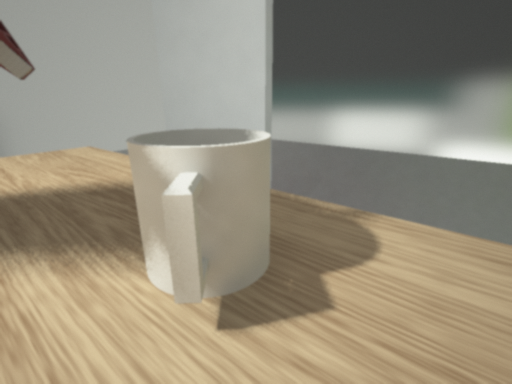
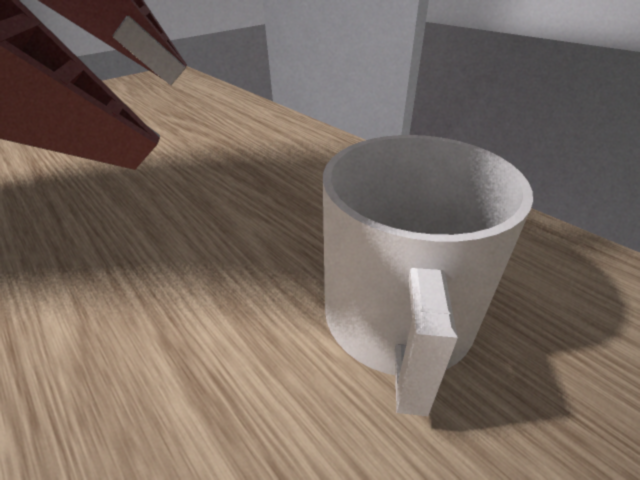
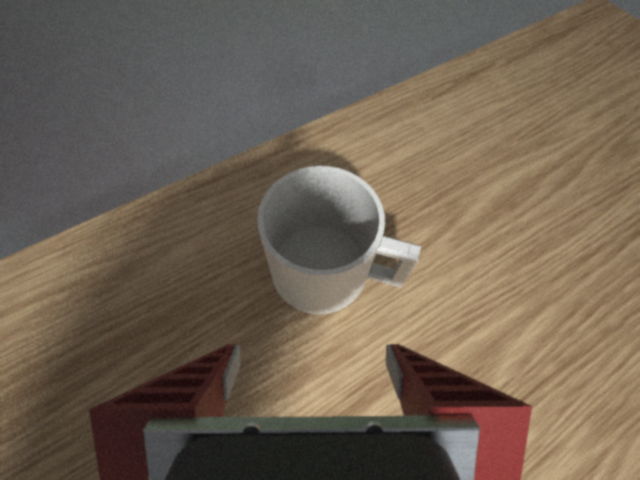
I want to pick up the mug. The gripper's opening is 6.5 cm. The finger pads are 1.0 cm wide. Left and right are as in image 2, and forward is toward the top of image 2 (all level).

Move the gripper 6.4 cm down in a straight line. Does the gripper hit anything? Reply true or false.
false
